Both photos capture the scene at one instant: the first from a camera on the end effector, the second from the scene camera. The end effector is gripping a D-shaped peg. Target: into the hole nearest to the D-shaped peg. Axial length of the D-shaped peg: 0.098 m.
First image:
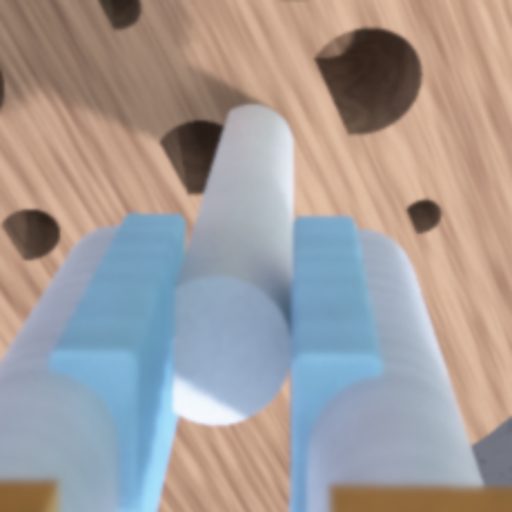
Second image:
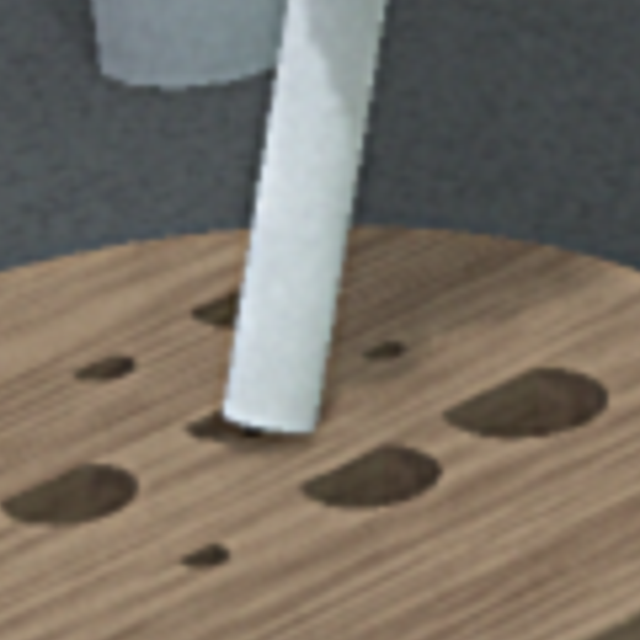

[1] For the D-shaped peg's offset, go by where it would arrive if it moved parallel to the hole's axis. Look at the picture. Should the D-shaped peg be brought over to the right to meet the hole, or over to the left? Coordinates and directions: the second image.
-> left
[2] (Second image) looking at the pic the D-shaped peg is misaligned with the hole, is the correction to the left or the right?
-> to the left
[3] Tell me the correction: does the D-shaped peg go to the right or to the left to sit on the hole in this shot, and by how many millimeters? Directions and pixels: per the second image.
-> To the left, 6.7 millimeters
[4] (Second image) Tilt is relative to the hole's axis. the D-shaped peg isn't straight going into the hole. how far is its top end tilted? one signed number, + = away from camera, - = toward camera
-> +15.6°
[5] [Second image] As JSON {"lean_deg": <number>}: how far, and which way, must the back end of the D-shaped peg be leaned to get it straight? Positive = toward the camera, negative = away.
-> {"lean_deg": 15.6}
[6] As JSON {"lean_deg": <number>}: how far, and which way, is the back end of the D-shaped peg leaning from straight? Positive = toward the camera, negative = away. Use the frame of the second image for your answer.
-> {"lean_deg": -15.6}
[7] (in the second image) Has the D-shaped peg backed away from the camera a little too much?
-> No
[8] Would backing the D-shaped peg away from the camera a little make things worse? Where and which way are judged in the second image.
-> No
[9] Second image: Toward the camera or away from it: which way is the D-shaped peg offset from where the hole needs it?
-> Toward
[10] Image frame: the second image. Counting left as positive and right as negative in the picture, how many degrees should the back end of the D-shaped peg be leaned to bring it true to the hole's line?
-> 15.4°
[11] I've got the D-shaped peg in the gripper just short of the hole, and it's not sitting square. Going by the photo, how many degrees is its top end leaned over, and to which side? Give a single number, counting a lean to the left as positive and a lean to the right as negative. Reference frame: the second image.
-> -15.4°
